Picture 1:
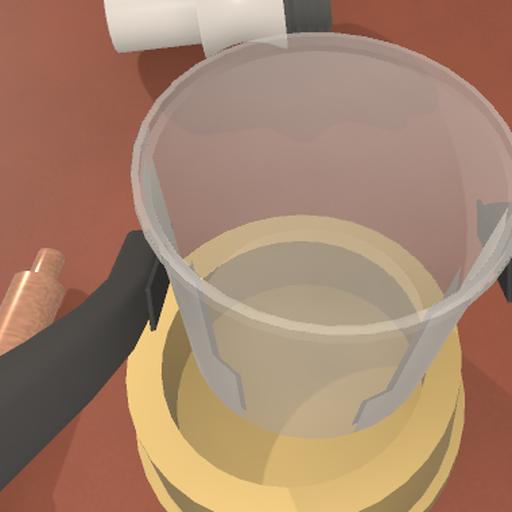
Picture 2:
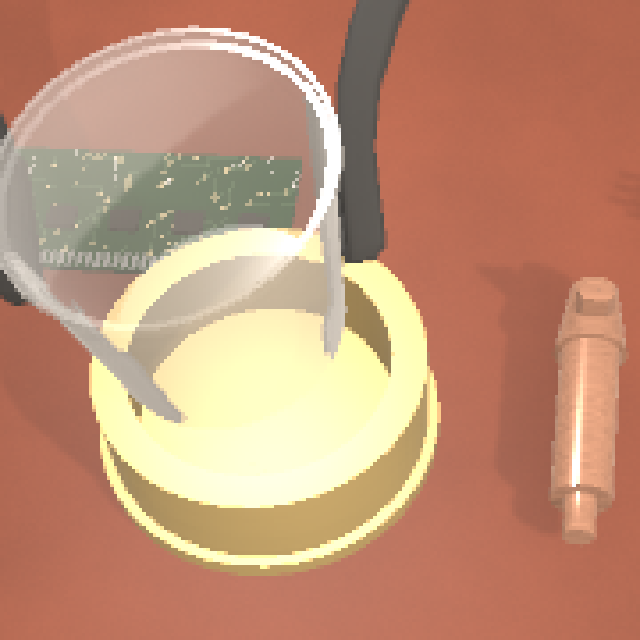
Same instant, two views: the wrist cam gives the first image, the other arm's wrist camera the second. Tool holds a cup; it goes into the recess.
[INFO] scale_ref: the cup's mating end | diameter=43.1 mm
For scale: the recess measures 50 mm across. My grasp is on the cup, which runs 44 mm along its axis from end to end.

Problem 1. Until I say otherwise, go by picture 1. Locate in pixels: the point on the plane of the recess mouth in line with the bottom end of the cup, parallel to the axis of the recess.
[315, 353]
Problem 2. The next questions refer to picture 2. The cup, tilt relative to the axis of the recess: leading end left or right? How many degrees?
7 degrees right
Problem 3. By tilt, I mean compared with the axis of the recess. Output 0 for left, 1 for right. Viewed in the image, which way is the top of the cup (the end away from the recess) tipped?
0
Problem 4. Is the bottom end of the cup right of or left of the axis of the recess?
left
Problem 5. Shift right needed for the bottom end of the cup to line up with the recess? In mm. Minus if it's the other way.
4.0
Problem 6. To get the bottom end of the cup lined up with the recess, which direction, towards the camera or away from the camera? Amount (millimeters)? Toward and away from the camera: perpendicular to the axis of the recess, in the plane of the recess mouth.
0.8 mm towards
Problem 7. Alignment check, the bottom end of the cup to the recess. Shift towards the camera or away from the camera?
towards
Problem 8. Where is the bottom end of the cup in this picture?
[227, 323]
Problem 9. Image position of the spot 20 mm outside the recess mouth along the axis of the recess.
[245, 294]
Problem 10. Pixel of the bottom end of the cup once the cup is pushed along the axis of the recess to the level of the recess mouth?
[235, 360]
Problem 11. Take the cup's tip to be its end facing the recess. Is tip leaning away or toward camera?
away
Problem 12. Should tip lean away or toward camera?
toward
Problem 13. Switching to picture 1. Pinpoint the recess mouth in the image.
[294, 352]
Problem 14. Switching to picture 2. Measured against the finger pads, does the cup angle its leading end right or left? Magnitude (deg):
7 degrees right
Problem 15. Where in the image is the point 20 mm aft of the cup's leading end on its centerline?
[199, 260]
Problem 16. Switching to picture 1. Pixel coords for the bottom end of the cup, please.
[312, 323]
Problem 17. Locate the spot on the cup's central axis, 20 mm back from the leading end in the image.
[320, 258]
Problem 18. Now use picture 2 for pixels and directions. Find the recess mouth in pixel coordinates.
[257, 360]
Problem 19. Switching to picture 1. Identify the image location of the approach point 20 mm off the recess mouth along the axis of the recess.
[286, 299]
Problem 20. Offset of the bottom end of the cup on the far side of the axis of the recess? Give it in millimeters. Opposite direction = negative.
-0.8
